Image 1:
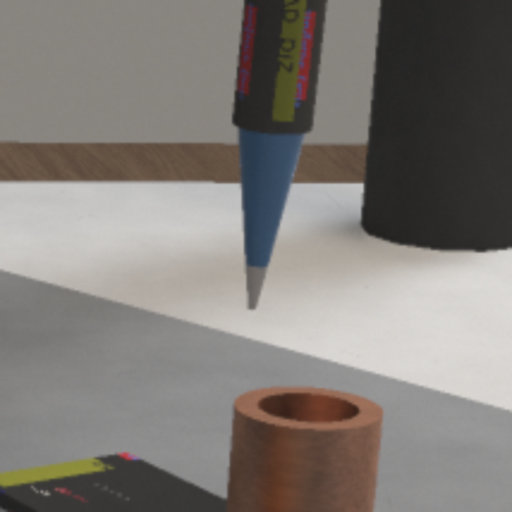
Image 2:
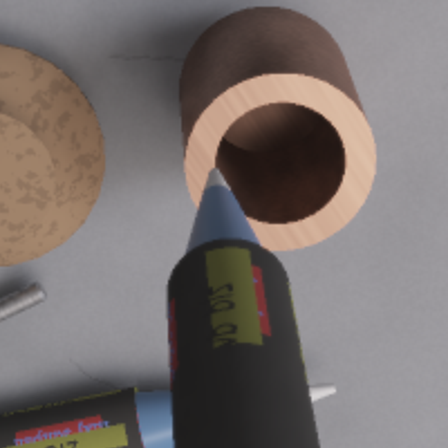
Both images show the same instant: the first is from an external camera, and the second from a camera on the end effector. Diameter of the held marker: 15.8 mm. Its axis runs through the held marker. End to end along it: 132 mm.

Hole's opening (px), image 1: [308, 407]
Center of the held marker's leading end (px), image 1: [252, 309]
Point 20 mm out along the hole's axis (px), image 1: [316, 312]
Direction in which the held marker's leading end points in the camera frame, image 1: [-0.06, 0.91, 0.41]
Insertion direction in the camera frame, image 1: [-0.03, 0.92, 0.39]
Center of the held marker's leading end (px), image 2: [214, 173]
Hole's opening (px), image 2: [280, 164]
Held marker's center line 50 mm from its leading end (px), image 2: [234, 344]
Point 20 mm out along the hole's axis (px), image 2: [291, 214]
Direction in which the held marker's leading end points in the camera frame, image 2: [0.00, -0.45, 0.89]
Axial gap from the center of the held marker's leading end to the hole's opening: 20.8 mm
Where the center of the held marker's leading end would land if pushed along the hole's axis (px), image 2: [208, 123]
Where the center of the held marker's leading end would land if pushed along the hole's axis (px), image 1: [244, 407]
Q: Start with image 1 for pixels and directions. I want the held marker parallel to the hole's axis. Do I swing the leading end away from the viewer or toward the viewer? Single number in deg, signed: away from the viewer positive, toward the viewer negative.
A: -1
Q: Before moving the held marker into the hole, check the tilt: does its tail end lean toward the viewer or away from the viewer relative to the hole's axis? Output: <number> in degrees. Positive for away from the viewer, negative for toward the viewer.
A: -1
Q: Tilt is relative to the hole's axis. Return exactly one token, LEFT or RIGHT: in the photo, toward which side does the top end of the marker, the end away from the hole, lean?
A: RIGHT
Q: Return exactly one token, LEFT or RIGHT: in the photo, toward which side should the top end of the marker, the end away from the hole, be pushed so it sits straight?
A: LEFT
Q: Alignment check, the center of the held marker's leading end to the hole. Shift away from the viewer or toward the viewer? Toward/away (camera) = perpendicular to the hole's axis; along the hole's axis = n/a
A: Away
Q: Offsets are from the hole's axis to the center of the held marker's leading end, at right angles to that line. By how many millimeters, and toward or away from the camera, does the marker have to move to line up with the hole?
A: 3.6 mm away from the camera.
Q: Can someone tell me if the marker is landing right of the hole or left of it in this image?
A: It's landing left of it.
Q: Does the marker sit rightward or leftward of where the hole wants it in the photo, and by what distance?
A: Leftward, 13.0 mm
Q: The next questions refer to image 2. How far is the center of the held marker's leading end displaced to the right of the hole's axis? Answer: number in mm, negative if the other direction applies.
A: -10.2
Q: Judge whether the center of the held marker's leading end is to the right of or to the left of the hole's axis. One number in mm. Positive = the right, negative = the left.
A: -10.2
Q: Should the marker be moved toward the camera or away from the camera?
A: away from the camera
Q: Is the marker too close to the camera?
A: Yes.
